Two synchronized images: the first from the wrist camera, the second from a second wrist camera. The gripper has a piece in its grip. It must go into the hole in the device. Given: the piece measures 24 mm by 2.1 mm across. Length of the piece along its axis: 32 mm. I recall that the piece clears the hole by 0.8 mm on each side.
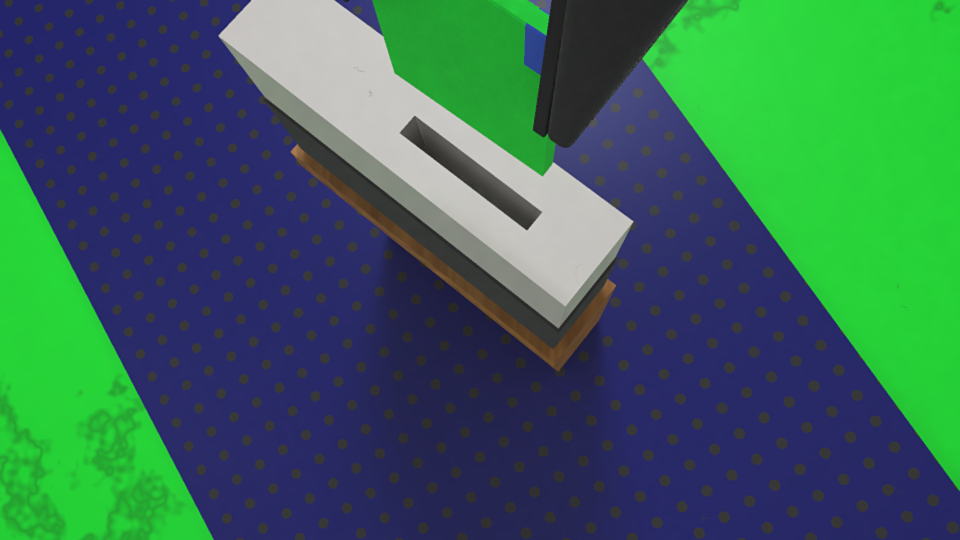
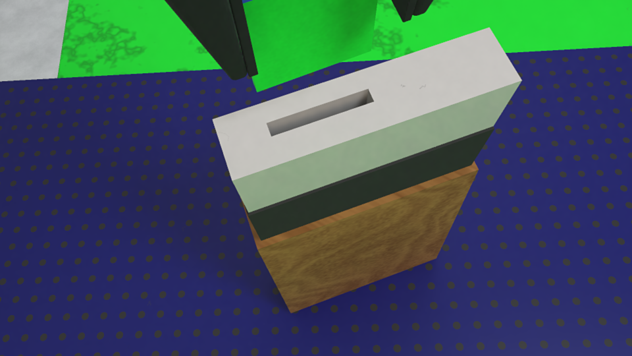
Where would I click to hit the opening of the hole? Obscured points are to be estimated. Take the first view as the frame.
[469, 171]
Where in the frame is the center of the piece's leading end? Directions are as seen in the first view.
[472, 118]
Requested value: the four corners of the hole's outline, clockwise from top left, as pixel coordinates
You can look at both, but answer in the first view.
[414, 115], [542, 212], [527, 230], [399, 132]
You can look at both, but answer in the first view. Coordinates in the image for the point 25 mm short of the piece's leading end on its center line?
[459, 8]
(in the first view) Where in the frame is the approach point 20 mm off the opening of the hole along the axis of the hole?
[458, 119]
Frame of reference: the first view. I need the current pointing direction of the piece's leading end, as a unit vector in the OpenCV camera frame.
[0.04, 0.24, 0.97]
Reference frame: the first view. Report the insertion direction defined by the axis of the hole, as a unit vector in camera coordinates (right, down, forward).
[0.06, 0.22, 0.97]
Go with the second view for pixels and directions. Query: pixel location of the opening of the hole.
[320, 112]
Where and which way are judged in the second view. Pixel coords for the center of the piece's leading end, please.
[312, 67]
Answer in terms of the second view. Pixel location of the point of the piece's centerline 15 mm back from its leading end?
[310, 18]
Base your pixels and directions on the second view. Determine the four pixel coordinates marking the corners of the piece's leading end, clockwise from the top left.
[253, 84], [366, 43], [371, 51], [257, 92]
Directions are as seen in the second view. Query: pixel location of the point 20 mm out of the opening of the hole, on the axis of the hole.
[317, 62]
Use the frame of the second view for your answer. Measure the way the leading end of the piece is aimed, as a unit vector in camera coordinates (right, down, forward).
[0.03, 0.35, 0.94]
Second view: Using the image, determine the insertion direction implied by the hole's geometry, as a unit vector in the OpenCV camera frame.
[0.04, 0.38, 0.93]
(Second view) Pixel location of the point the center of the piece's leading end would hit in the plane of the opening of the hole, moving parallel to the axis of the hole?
[316, 117]
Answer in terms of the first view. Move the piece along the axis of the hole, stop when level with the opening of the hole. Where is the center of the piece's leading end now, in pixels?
[480, 172]
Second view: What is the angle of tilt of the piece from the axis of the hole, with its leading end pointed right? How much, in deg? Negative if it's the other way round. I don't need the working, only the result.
0
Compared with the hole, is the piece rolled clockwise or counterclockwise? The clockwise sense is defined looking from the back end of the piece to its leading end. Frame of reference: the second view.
Counterclockwise
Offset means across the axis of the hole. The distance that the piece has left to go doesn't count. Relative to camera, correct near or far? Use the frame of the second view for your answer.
Far
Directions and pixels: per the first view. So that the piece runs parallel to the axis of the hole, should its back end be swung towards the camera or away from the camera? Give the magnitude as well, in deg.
Towards, 1°
